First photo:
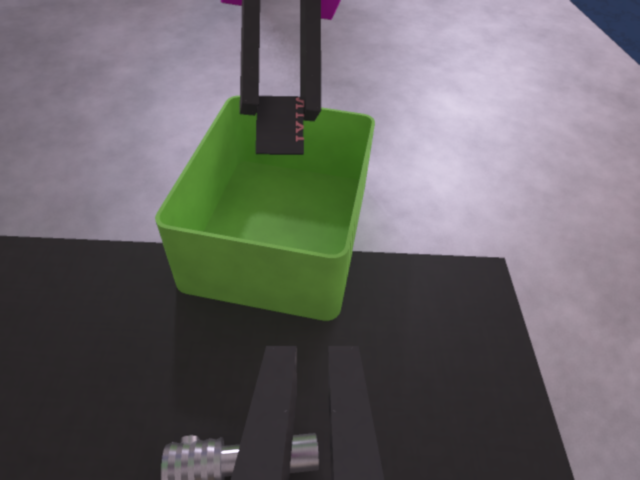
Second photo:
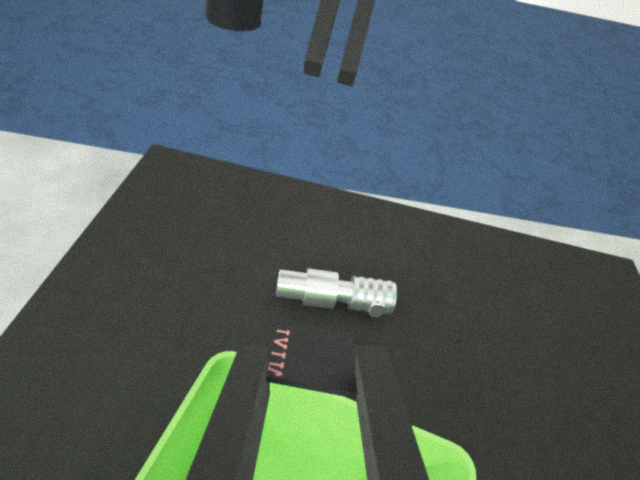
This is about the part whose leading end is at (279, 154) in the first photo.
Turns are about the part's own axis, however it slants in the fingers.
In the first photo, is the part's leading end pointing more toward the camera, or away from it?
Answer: Toward
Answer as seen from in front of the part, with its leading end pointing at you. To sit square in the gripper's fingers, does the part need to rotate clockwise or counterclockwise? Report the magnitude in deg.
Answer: Clockwise, 11.5°
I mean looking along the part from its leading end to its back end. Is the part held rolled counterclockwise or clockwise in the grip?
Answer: Counterclockwise
